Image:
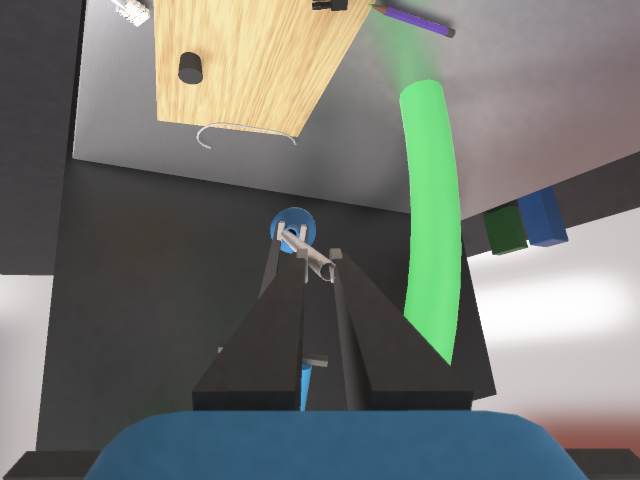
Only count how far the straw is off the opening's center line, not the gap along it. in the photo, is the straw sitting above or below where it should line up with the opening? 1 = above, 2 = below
1

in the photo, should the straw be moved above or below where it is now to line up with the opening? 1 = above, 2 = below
2

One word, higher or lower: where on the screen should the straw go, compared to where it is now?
lower

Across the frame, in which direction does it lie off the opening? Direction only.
left

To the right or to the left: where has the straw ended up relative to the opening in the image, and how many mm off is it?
To the left, 2.6 mm

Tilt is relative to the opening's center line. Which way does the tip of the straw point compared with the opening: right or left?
Left

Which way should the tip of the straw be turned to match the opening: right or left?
Right
